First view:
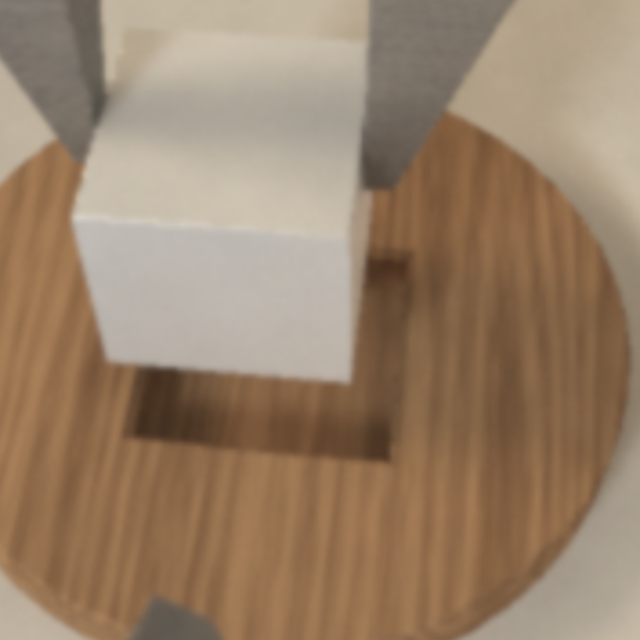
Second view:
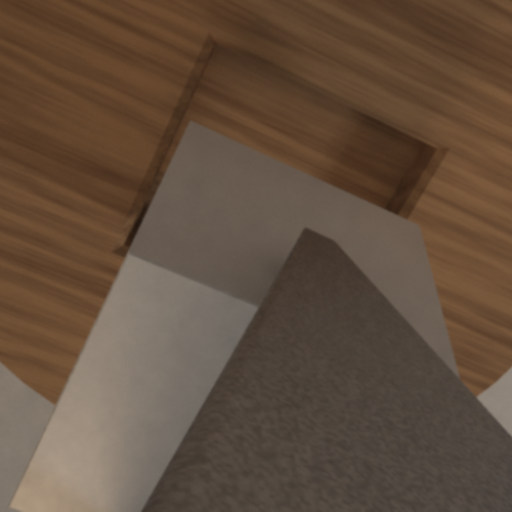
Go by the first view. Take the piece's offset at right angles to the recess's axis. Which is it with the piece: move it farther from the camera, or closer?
Move it closer to the camera, 1.2 mm.
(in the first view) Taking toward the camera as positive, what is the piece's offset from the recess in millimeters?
-1.2 mm
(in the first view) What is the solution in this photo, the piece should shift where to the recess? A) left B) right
B
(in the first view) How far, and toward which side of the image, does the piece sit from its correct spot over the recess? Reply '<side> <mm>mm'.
left 6.1mm
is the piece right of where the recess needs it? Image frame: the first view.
no
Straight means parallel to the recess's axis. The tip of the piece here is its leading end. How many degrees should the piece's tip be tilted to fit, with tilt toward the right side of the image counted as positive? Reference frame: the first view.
-2°
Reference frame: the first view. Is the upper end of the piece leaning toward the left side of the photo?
Yes
